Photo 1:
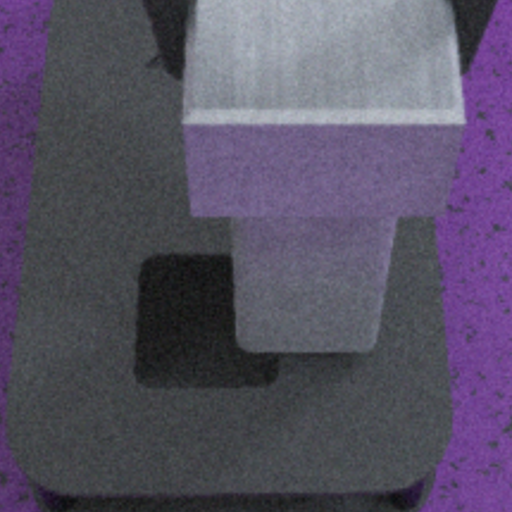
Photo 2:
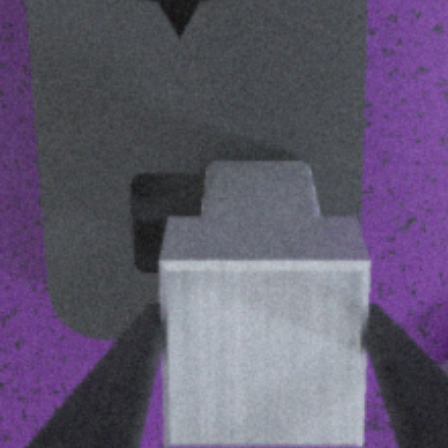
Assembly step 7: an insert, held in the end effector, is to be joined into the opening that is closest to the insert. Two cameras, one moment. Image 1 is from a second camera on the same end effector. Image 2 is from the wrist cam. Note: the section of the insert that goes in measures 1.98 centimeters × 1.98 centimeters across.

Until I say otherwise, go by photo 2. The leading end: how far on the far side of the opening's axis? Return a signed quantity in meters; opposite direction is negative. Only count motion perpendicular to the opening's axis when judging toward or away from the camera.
-0.0043

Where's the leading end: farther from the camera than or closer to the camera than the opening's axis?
Closer

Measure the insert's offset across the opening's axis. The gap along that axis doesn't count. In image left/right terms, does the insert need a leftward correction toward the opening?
Yes

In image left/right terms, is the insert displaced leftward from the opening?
No

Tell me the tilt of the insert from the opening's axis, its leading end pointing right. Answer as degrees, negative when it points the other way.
0

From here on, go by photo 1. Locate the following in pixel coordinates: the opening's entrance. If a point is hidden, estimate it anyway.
[207, 318]

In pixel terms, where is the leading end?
[305, 288]

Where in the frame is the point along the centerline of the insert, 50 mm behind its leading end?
[316, 94]

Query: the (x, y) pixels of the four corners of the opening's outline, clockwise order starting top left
[139, 254], [277, 253], [279, 387], [132, 388]

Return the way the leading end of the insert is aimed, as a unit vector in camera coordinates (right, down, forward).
[0.00, 0.60, 0.80]

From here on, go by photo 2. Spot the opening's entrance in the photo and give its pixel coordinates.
[185, 223]

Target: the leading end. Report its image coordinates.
[258, 210]

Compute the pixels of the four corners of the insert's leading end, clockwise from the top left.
[208, 162], [308, 162], [306, 256], [209, 256]

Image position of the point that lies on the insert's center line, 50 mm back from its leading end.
[262, 312]

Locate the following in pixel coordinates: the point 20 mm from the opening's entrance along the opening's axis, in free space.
[180, 261]

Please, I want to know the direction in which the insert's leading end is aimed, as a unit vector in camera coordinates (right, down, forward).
[0.00, -0.33, 0.94]

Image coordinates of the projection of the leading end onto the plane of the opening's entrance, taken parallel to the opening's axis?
[258, 206]

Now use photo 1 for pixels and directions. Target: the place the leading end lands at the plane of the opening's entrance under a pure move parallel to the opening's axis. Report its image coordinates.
[304, 295]
